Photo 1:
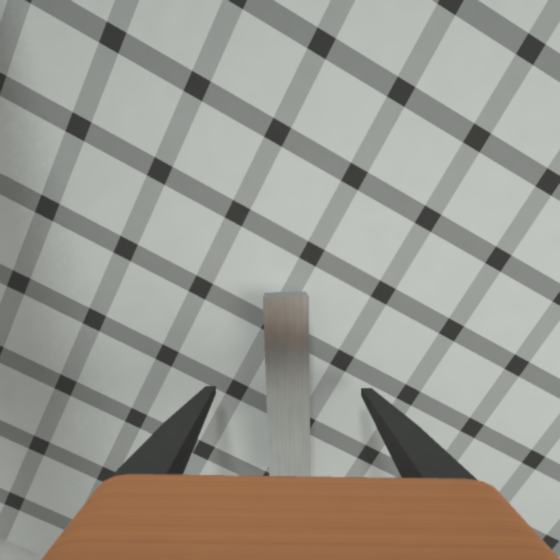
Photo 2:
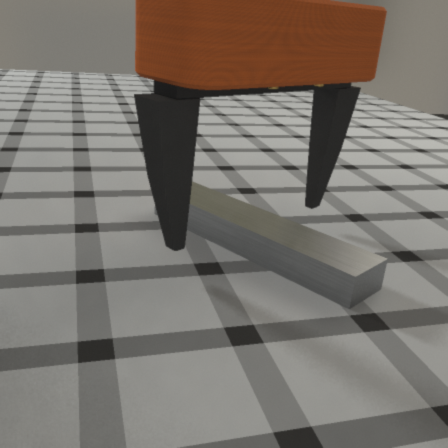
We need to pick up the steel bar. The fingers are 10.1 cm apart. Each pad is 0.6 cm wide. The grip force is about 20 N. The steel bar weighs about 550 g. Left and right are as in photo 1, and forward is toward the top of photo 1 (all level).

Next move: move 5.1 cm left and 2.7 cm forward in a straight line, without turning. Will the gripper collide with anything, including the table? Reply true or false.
true
